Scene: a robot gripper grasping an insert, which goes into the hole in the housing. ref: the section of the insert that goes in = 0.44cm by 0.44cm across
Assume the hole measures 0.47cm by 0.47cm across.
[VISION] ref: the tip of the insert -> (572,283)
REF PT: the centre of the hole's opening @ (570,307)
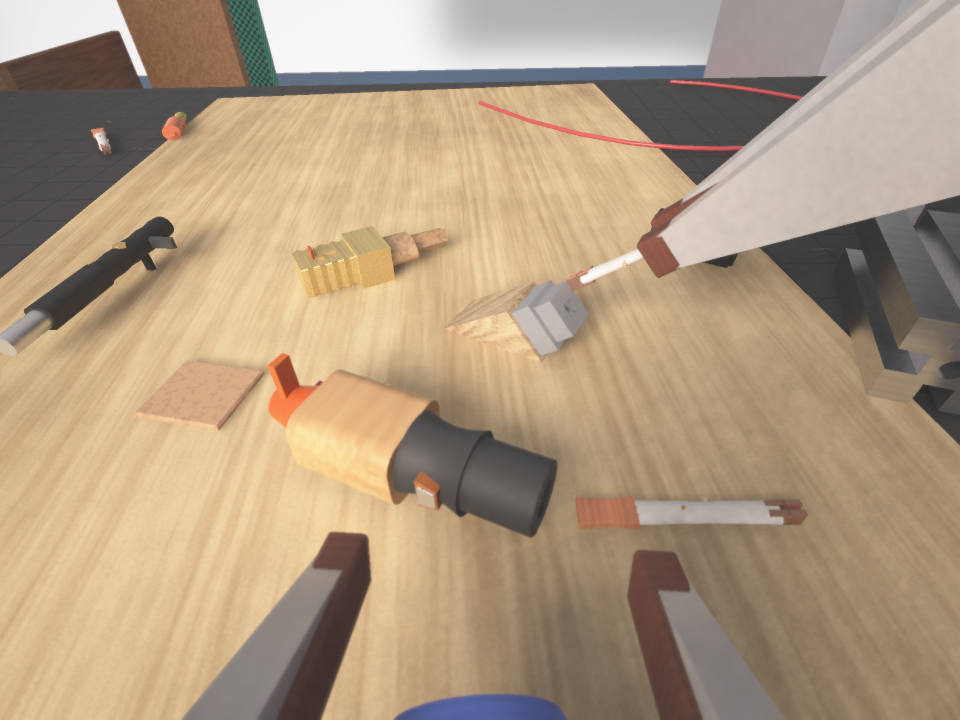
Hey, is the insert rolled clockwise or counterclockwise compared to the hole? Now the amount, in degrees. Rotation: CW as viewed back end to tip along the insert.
Unclear from this view: probably between 20 degrees clockwise and 11 degrees counterclockwise. I'd look again from closer, or from another side.
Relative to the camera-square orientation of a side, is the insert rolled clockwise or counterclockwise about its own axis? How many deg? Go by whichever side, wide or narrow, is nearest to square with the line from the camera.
Hard to tell from this view: somewhere between 6 degrees clockwise and 24 degrees counterclockwise. I'd look again from closer, or from another side.
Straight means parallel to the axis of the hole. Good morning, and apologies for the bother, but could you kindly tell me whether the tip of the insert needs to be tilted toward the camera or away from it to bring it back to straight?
Toward
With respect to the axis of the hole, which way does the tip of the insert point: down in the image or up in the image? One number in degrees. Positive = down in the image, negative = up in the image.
-1
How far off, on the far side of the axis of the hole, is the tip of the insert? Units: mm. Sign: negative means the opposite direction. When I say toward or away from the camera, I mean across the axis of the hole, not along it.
5.9
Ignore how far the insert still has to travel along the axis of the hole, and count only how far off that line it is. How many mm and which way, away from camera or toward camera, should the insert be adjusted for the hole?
5.9 mm toward the camera.
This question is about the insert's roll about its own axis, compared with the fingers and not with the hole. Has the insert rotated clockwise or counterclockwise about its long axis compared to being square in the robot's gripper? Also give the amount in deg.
Can't tell exactly from this view: somewhere between 22 degrees clockwise and 8 degrees counterclockwise. I'd look again from closer, or from another side.
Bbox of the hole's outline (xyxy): [563, 298, 575, 317]
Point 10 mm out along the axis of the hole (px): (594,297)
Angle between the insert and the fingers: 6 degrees
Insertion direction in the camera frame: [-0.66, 0.24, 0.72]
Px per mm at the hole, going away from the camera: 1.8
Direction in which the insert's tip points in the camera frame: [-0.64, 0.21, 0.74]
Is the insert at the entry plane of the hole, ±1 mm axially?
Yes
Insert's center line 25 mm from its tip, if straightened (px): (637,253)
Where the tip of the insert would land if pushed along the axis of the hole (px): (571,283)
